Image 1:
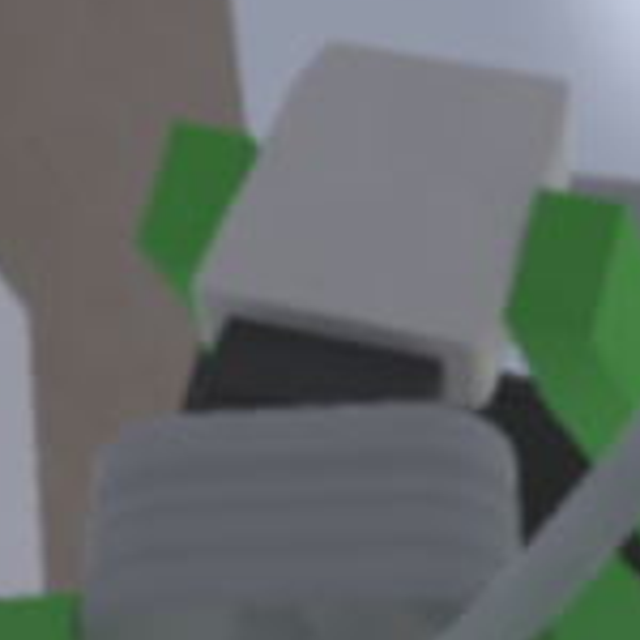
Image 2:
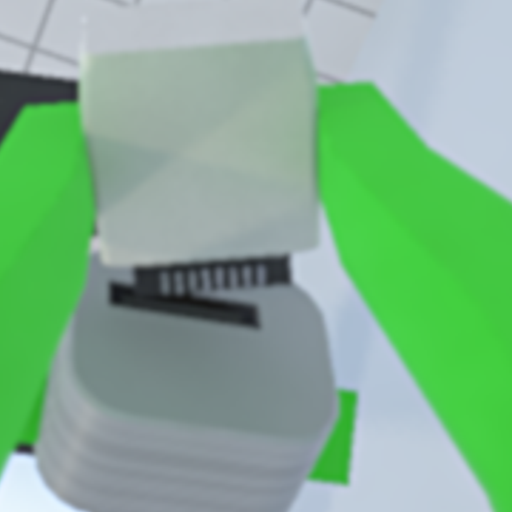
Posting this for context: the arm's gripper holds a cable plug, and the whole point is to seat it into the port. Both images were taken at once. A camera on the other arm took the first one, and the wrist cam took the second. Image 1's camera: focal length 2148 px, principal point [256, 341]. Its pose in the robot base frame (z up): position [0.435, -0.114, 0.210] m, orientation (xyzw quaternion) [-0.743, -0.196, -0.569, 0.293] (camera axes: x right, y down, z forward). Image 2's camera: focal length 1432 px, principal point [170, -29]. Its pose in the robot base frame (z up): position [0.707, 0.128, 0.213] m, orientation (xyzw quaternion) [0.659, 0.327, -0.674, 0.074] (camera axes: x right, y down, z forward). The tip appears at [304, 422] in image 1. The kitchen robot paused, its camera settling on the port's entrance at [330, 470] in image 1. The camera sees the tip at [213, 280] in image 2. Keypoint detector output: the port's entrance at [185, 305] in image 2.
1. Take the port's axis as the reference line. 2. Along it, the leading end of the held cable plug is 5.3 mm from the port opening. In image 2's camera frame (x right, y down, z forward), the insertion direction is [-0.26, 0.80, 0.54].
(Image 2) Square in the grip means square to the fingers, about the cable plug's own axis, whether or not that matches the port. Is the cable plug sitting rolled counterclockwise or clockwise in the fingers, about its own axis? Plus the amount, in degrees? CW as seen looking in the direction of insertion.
0 deg
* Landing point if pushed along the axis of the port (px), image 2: [201, 308]
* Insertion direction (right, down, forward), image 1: [-0.03, 0.77, -0.64]

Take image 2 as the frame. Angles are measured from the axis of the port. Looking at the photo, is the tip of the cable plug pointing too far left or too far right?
It's pointing too far right.

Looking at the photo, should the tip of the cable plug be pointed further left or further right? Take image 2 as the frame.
It should be pointed further left.
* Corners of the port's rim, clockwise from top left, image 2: [108, 279], [258, 304], [261, 330], [108, 305]
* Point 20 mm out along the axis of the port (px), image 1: [332, 290]
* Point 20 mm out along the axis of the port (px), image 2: [228, 194]
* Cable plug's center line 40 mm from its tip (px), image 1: [446, 96]

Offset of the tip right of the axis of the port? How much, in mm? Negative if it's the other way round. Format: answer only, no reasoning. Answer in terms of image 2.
2.2
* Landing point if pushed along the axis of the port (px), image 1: [303, 472]
